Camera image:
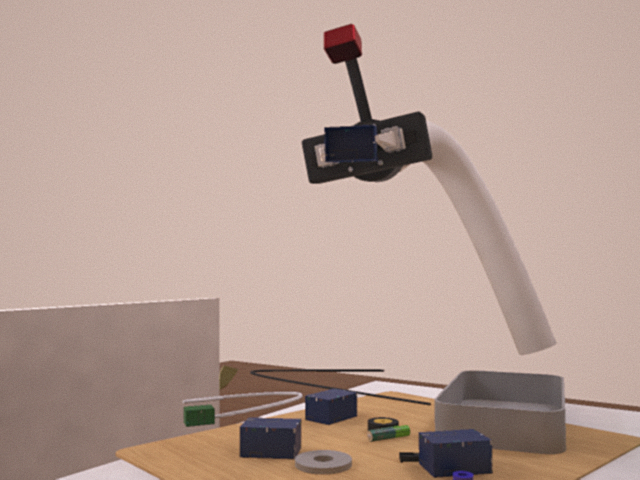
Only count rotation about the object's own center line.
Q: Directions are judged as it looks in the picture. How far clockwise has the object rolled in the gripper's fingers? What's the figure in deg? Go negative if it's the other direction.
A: 10
